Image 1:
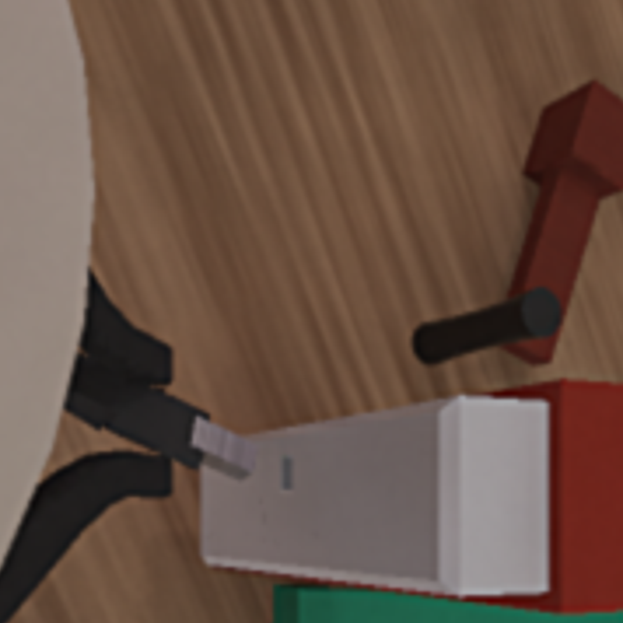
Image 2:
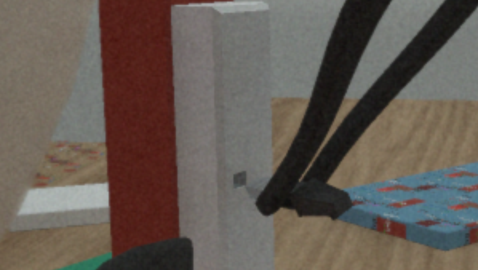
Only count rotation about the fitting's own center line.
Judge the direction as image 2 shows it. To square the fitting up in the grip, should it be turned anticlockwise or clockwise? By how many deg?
Clockwise, 22°
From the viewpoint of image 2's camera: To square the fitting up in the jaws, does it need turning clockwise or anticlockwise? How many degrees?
Clockwise, 22°
